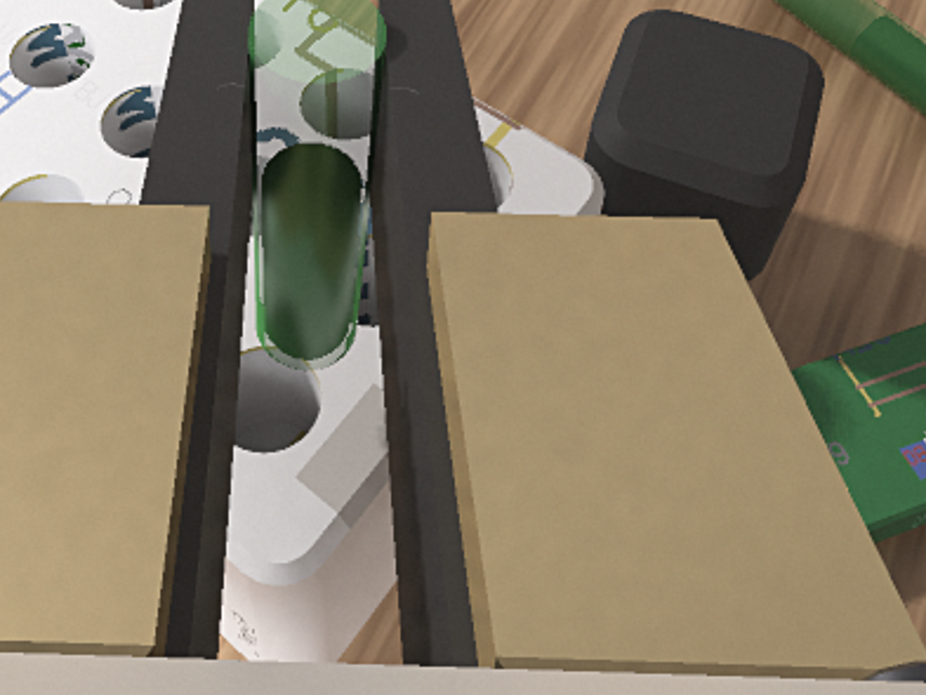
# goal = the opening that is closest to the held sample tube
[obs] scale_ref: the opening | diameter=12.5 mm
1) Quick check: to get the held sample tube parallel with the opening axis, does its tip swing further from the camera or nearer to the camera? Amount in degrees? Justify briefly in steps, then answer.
Tip at (306, 327)
30 mm back along its center line: (312, 154)
If it were straight, that would be at (294, 157)
The difference has a component of 1.7 px further from the camera
At about 9.42 px/mm, that's 1.7 / 9.42 = 0.2 mm
Its top leans asin(0.2 / 30) = 0° that way
Answer: 0°
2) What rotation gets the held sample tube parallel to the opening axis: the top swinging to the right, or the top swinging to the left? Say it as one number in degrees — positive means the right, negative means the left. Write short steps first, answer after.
Tip at (306, 327)
30 mm back along its center line: (312, 154)
If it were straight, that would be at (294, 157)
The difference has a component of 19.0 px to the right
At about 11.6 px/mm, that's 19.0 / 11.6 = 1.6 mm
Its top leans asin(1.6 / 30) = 3° that way, so its tip points to the left
Answer: -3
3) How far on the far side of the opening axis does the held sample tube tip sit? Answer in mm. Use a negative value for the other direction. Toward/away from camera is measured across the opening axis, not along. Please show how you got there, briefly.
Tip at (306, 327), opening at (265, 397)
Gap along the axis ≈ 11.6 mm
Pushed straight in, it lands at (309, 378)
Its miss has a component of 14.2 px further from the camera
Scale that way ≈ 8.51 px/mm
Offset = 14.2 / 8.51 = 1.7 mm
Answer: 1.7
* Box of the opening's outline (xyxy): [209, 345, 321, 453]
